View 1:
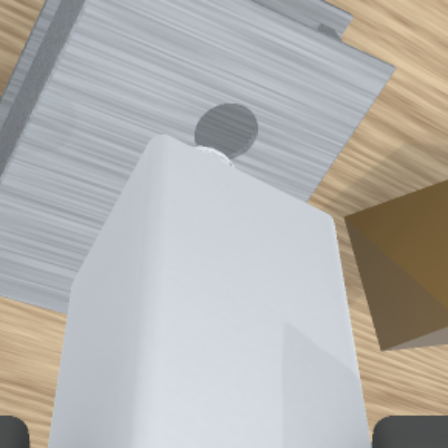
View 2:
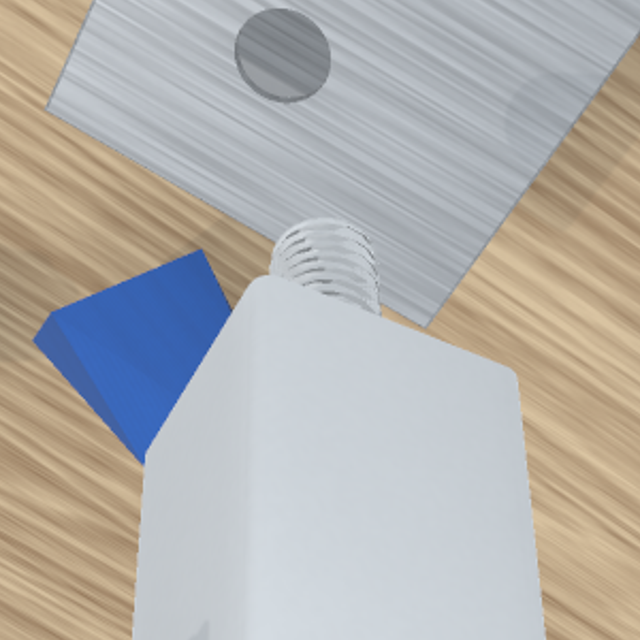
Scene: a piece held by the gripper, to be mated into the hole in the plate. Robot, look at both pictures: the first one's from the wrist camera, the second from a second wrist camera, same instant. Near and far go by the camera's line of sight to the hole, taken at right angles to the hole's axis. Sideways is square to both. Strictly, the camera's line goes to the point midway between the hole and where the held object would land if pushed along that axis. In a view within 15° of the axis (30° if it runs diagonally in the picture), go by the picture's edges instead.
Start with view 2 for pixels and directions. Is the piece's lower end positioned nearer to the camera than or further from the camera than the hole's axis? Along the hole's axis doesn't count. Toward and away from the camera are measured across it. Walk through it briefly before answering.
View 2: tip at [324, 258], hole at [282, 56]
View 1: tip at [200, 179], hole at [226, 132]
Let g be the gap along the axis, d the offset away from view 2's camera, and s the offset to the right in view 2
s ≈ 12.7 mm
In view 2 it looks 13.1 mm out along the axis: 0.42 g + 0.9 d - 0.1 s = 13.1
In view 1 it looks 4.2 mm out along the axis: 0.54 g - 0.56 d - 0.63 s = 4.2
Solving: g = 26.4 mm, d = 3.7 mm
=> further

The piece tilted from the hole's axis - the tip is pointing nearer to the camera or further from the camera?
nearer

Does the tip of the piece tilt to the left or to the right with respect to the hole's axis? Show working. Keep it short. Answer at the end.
Tip at [324, 258]
30 mm back along its center line: [327, 505]
If it were straight, that would be at [242, 456]
The difference has a component of 100.5 px to the right
At about 13.53 px/mm, that's 100.5 / 13.53 = 7.4 mm
Its tail end leans asin(7.4 / 30) = 14° that way, so its tip points to the left
=> left

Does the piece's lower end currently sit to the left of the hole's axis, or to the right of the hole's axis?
right
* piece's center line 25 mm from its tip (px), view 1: [200, 274]
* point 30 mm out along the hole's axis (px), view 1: [276, 241]
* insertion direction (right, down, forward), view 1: [-0.21, -0.59, 0.78]
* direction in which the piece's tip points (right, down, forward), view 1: [0.00, -0.48, 0.88]
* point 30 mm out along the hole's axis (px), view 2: [204, 179]
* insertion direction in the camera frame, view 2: [0.20, -0.52, 0.83]
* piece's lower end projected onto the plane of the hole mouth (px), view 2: [372, 141]
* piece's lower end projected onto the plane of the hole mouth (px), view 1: [165, 88]

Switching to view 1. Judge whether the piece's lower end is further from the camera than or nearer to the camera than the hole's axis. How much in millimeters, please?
11.8 mm nearer

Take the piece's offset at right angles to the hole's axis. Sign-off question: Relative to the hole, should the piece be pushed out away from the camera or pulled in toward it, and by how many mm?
Out away from the camera, 11.8 mm
